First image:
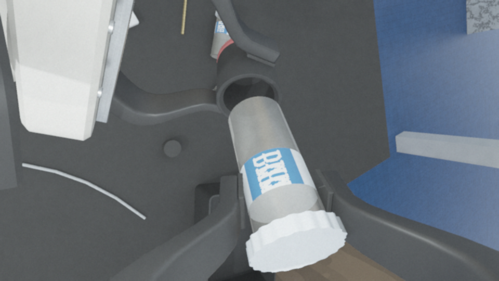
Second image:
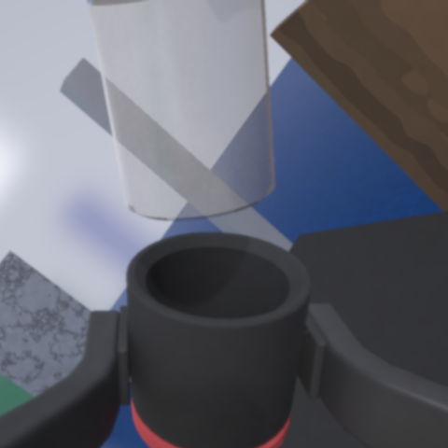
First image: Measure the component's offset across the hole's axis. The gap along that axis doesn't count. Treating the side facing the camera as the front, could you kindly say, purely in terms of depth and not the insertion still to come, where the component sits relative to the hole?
In front of it
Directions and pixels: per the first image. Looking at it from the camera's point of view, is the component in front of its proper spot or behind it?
front
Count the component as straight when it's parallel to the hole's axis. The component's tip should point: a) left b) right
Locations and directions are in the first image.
b
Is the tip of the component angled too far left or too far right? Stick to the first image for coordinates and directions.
Too far left
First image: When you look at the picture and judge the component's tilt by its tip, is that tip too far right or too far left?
The tip is too far left.
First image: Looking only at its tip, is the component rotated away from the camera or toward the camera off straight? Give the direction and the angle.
Away from the camera, 4°
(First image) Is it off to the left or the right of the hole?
right
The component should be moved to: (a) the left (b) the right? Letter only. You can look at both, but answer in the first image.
a
